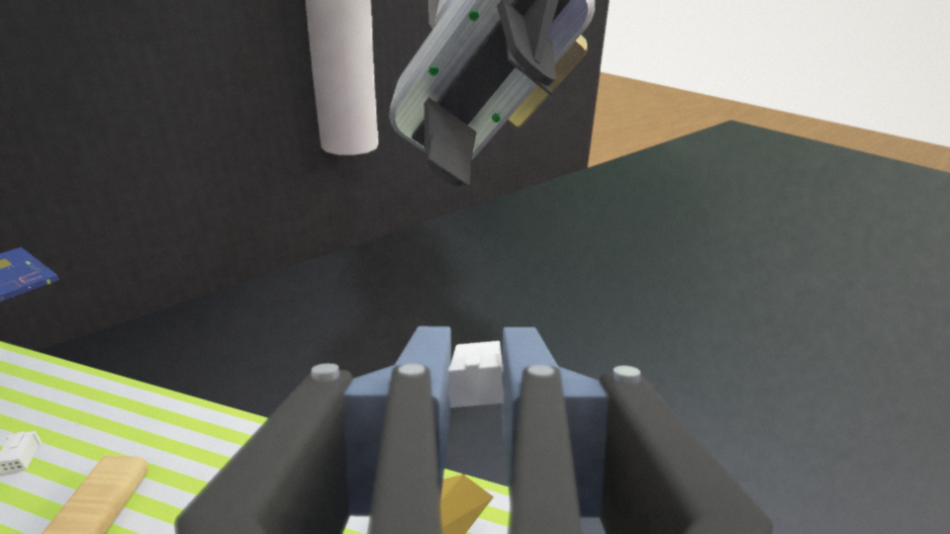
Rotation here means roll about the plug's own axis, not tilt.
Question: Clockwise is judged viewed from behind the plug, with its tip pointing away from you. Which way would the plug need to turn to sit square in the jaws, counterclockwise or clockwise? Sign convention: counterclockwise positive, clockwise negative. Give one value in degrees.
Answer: -7
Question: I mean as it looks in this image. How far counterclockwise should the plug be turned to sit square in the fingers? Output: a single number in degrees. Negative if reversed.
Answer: -7
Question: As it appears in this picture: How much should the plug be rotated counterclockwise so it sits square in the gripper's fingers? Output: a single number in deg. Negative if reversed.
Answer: -7
